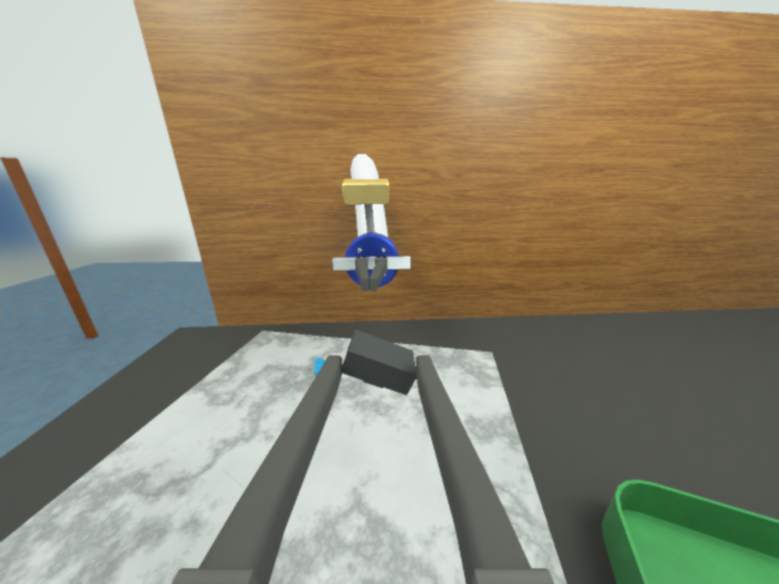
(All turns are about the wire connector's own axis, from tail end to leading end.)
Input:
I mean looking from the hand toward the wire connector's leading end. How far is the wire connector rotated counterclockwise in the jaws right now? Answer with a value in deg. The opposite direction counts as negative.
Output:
-23
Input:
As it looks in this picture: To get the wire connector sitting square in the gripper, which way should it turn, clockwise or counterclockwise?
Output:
Counterclockwise
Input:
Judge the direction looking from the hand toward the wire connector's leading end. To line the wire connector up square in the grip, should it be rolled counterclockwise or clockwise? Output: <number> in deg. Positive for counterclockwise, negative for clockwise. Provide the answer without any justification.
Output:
23
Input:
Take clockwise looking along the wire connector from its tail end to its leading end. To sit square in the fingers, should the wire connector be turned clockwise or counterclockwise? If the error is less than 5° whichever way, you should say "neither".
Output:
Counterclockwise
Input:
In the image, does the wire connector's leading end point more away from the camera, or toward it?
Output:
Away
